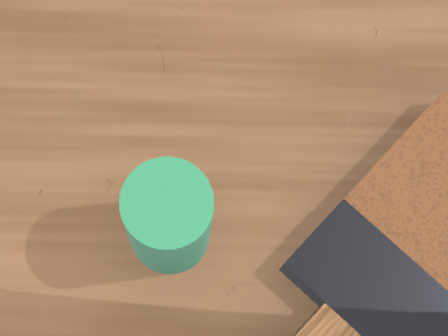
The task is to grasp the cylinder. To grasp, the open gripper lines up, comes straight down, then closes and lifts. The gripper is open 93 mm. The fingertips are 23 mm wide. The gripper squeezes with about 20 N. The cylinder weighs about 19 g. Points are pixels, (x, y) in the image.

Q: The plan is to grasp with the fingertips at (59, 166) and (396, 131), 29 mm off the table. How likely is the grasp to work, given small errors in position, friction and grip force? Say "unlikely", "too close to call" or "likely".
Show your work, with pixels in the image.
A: Way in: clear.
The fingers overlap it by 19 mm from their tips.
They meet a corner or a slope.
That's too steep for friction to hold.
Answer: unlikely
